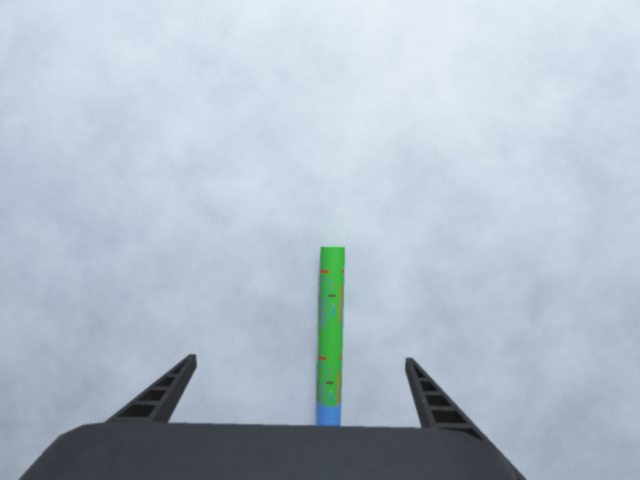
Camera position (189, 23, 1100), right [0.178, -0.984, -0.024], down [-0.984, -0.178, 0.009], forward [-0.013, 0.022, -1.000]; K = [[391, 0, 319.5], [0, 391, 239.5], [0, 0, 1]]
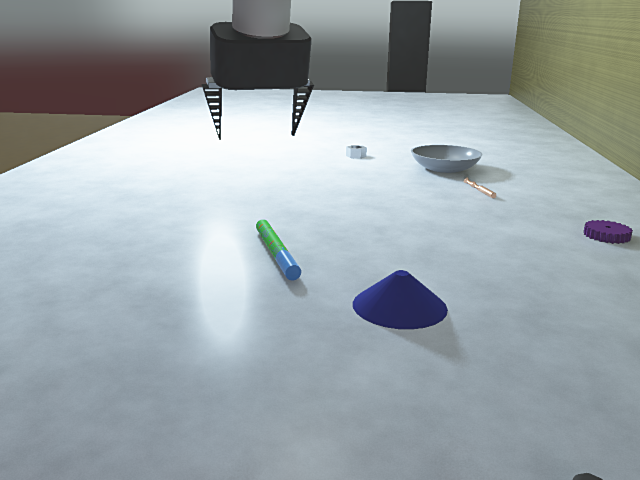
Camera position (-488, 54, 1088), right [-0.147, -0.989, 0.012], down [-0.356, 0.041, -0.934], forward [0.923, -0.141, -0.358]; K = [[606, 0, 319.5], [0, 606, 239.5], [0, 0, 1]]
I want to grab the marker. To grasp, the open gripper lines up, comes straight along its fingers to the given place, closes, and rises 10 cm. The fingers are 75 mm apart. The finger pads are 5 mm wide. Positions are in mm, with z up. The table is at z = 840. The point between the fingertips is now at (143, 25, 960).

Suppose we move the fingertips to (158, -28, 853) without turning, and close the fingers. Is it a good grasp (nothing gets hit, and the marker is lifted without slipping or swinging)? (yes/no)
no
